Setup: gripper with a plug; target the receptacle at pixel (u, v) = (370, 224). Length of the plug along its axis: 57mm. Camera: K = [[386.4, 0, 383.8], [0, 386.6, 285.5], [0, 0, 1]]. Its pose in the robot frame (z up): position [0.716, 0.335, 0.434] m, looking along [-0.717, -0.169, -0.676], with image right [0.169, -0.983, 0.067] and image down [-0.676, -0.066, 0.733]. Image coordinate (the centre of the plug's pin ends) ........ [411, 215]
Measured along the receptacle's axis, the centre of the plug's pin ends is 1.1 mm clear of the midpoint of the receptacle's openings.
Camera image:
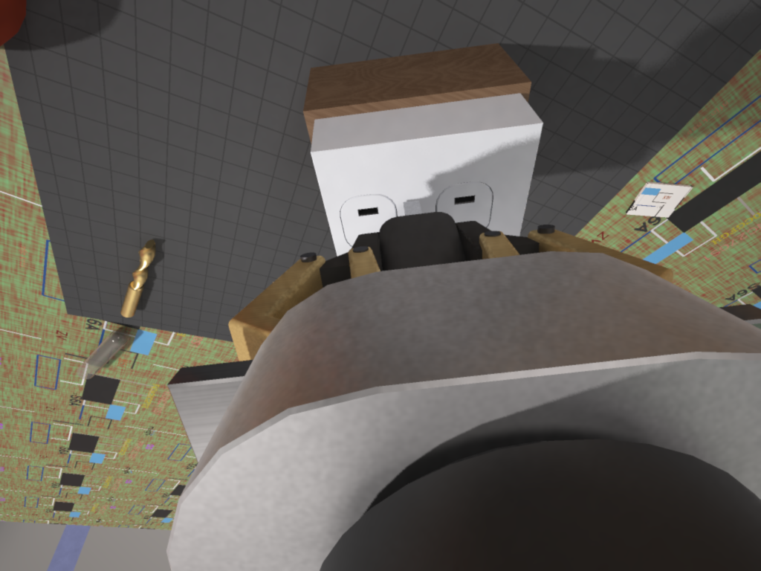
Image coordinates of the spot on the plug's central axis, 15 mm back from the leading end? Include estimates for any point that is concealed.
[416, 239]
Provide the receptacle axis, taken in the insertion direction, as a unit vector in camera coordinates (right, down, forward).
[-0.07, -0.73, 0.68]
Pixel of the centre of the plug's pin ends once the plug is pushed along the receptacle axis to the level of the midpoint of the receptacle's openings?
[411, 213]
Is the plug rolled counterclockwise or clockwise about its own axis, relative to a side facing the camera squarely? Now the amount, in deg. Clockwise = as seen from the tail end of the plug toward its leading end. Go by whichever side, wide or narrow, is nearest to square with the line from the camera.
6° clockwise
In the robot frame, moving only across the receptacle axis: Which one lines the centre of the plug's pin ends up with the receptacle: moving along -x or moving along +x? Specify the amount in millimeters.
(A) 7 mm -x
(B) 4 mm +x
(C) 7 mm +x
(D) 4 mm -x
A
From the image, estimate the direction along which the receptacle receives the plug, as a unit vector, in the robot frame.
[0.00, 0.00, -1.00]
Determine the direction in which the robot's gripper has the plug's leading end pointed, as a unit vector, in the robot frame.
[0.00, 0.00, -1.00]
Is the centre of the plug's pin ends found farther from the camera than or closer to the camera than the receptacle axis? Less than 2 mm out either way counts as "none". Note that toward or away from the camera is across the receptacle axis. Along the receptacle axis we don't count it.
Closer
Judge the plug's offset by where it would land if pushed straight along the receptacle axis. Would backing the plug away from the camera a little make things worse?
No
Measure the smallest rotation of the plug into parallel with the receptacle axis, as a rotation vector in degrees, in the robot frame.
[0, 0, 0]
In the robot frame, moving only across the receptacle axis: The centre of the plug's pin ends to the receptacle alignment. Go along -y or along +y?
+y
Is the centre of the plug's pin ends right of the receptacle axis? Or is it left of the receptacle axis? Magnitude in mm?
17 mm right
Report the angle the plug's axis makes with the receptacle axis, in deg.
0
